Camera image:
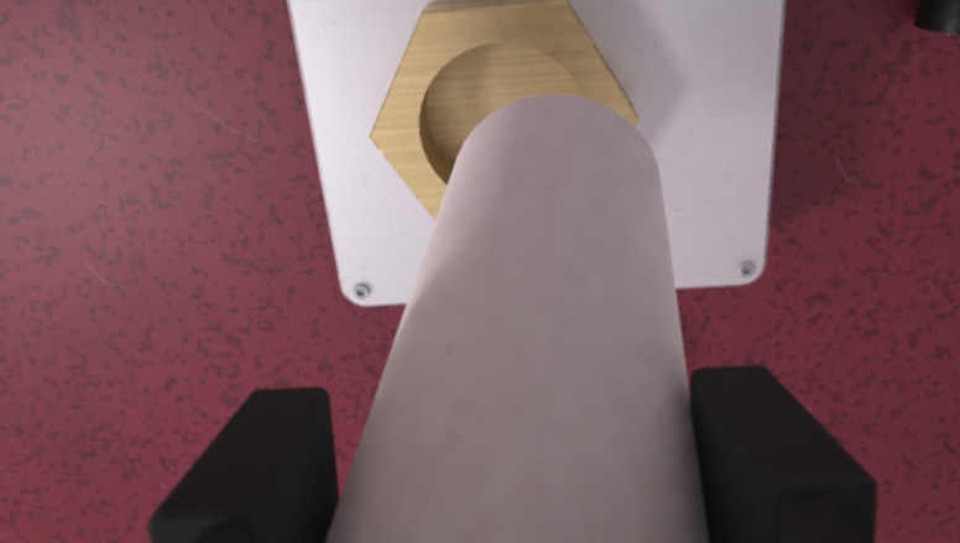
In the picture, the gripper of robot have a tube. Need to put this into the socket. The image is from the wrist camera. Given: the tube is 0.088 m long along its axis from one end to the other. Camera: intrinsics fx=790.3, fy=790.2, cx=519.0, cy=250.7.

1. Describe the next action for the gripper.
Swing the tube's tail end 5 degrees right and 8 degrees towards the camera, pivoting on its tip. Shift the tube 10 mm left and 1 mm away from the camera. Then push it straight in.
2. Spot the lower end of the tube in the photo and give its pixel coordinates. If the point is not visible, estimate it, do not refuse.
[555, 192]
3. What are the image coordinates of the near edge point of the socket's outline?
[502, 42]
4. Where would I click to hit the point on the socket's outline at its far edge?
[504, 206]
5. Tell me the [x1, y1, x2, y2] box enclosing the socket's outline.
[418, 43, 587, 206]
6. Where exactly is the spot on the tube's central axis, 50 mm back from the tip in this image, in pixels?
[535, 397]
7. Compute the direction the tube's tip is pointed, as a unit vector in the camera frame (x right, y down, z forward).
[0.09, -0.54, 0.83]
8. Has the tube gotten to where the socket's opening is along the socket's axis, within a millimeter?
No
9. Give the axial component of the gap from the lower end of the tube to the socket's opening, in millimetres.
40 mm
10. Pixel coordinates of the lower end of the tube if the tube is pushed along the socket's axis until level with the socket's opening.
[549, 124]
